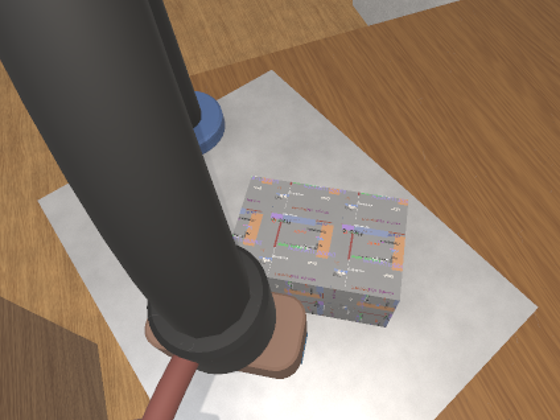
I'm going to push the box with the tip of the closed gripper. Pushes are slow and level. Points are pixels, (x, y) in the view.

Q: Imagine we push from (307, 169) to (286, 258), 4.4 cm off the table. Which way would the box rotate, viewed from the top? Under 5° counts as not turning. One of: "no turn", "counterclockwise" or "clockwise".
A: counterclockwise
